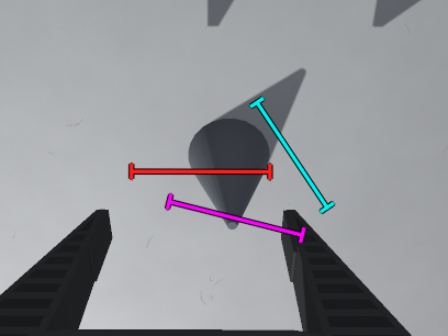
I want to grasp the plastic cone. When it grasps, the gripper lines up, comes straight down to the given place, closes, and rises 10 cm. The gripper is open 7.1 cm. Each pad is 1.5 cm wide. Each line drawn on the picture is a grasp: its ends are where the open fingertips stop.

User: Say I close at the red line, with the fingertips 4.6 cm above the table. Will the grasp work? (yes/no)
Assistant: no
